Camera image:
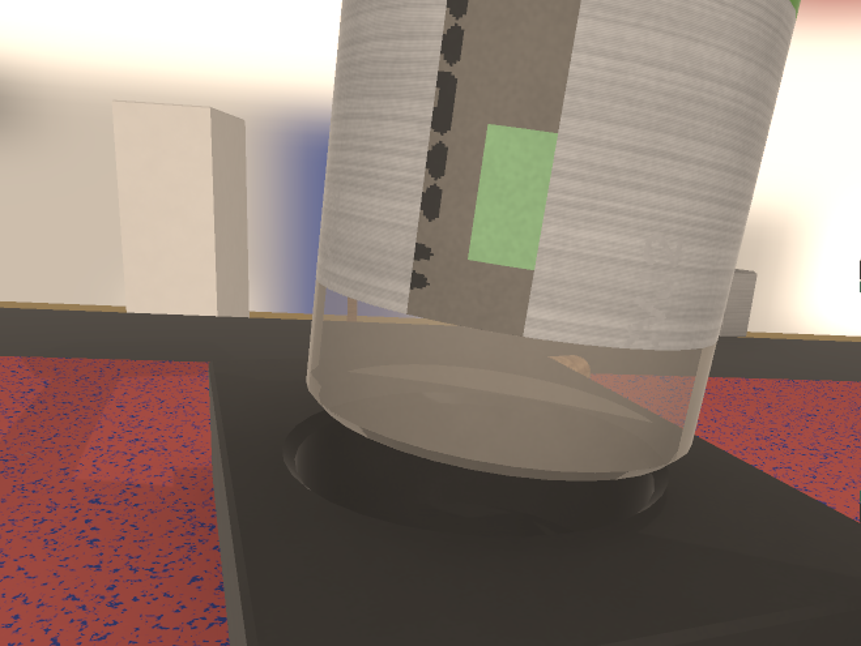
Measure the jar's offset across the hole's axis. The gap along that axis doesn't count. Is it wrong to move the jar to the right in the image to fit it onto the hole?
Yes
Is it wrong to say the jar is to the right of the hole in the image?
No
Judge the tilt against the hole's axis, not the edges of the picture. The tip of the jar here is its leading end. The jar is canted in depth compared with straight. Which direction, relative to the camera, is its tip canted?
Toward the camera
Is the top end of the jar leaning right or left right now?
Right
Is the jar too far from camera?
No
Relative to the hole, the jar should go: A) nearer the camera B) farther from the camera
B
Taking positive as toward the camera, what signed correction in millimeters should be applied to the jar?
-7.8 mm
